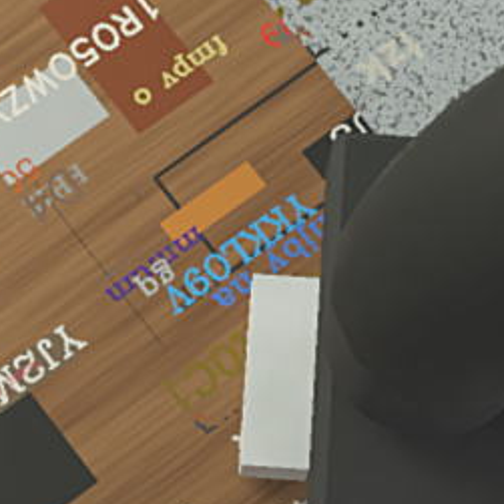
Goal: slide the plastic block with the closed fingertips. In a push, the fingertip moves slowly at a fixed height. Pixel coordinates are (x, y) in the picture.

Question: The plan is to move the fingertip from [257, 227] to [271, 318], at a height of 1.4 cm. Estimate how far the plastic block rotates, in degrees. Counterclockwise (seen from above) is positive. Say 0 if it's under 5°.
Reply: 0
